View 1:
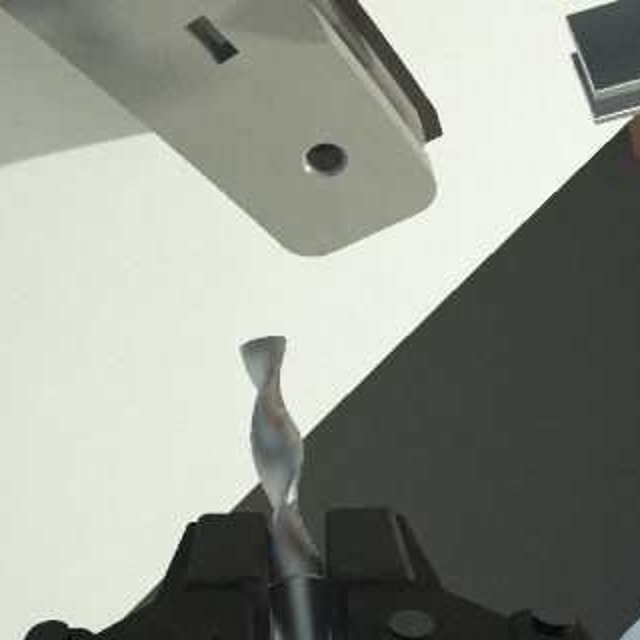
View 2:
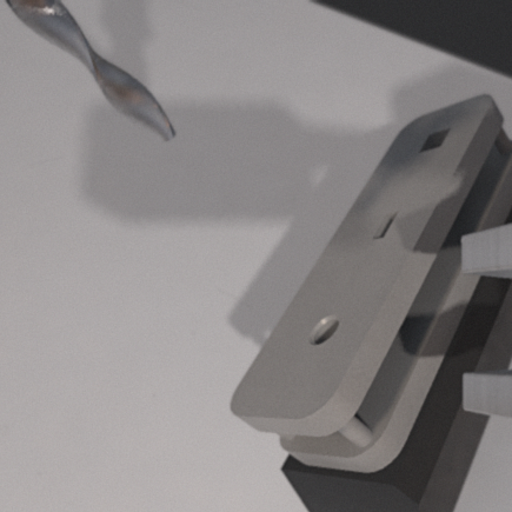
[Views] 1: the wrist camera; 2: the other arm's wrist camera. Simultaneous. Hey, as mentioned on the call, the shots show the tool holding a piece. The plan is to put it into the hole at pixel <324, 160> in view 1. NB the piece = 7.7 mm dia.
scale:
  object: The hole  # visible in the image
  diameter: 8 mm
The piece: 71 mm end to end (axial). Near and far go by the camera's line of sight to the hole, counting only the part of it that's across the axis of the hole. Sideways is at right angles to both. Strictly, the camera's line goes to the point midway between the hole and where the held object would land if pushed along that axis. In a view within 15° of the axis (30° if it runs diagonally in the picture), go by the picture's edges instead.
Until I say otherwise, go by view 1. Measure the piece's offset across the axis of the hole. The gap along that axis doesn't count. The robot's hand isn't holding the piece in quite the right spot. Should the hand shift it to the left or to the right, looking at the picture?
It should shift it to the right.
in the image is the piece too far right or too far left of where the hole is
too far left
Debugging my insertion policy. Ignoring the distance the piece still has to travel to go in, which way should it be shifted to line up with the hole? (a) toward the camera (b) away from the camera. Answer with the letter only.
b
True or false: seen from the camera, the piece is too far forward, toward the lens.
True
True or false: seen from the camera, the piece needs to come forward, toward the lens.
False
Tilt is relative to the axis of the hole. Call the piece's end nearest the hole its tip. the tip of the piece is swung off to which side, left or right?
left
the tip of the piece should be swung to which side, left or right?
right
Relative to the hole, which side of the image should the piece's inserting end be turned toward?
Right
